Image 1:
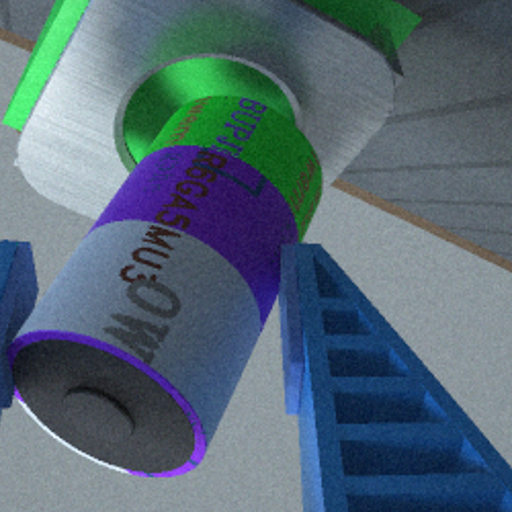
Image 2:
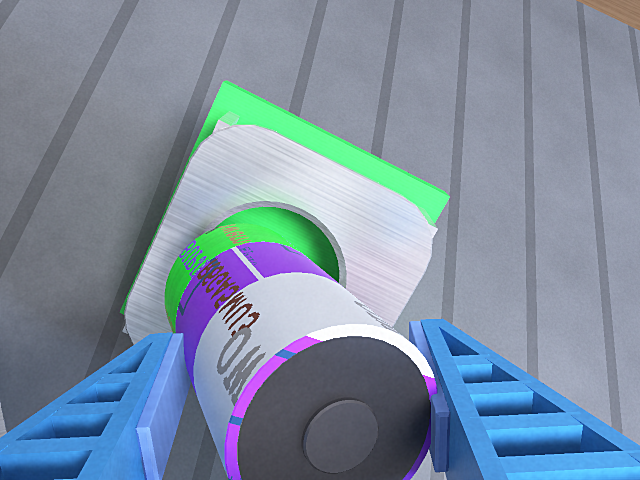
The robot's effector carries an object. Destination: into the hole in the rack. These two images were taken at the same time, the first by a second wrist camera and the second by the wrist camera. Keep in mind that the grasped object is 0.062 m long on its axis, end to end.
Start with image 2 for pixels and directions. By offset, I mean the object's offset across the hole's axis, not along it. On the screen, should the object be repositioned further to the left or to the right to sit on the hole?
It should be repositioned further to the right.
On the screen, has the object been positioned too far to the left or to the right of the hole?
It has been positioned too far to the left.
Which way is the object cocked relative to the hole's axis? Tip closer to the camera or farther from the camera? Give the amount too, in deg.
7° farther
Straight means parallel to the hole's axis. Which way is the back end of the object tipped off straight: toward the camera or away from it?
The back end is tipped toward the camera.
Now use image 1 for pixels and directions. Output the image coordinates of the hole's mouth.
(209, 135)
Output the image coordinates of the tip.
(240, 167)
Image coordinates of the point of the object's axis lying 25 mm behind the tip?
(192, 251)
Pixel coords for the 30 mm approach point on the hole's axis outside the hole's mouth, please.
(206, 237)
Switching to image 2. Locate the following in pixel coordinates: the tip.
(237, 292)
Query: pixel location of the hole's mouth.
(267, 278)
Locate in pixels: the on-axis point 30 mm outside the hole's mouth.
(257, 330)
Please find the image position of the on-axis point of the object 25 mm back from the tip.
(268, 335)
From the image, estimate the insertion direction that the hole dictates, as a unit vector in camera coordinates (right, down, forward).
[-0.01, -0.29, 0.96]
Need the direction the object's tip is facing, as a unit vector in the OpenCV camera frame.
[-0.35, -0.25, 0.90]
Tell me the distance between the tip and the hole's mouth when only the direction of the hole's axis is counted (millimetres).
10
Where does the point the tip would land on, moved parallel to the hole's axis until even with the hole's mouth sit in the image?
(242, 278)
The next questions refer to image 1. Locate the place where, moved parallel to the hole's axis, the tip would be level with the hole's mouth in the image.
(240, 137)
